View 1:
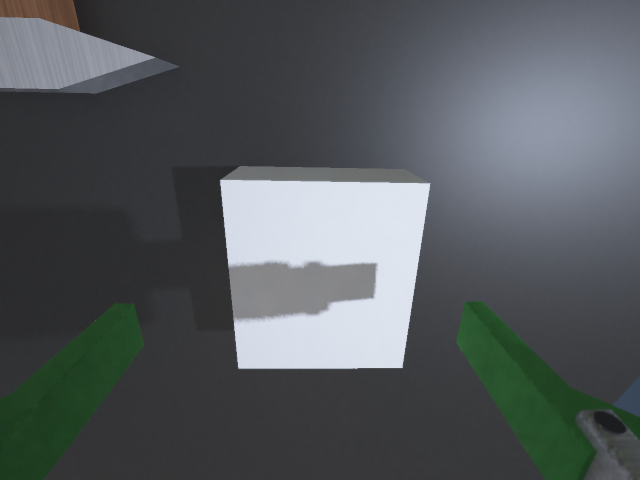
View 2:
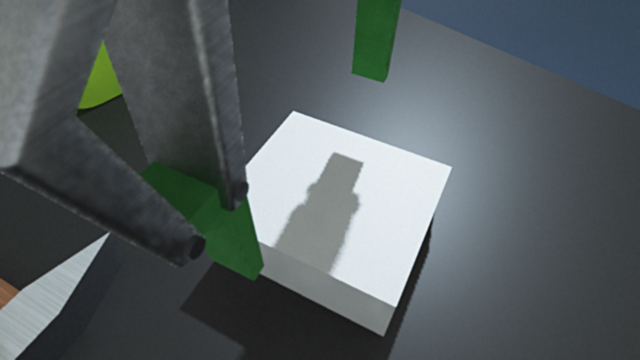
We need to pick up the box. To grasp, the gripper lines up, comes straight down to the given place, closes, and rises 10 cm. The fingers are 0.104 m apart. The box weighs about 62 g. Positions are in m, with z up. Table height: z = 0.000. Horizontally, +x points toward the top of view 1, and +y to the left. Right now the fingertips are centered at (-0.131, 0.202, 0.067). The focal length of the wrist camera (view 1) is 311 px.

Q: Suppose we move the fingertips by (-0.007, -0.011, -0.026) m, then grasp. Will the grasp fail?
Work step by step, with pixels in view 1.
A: Open fingertips: (202, 299) and (455, 298)
Their height above the table: 0.042 m
Way in: clear.
Between the pads: nothing. They close 0.007 m short of it.
Answer: Yes.
